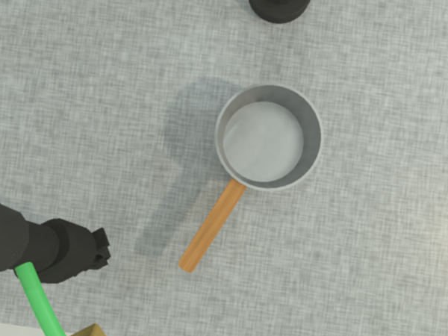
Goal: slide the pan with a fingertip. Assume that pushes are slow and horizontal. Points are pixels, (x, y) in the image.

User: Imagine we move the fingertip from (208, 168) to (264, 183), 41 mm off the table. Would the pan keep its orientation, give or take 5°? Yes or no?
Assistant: No
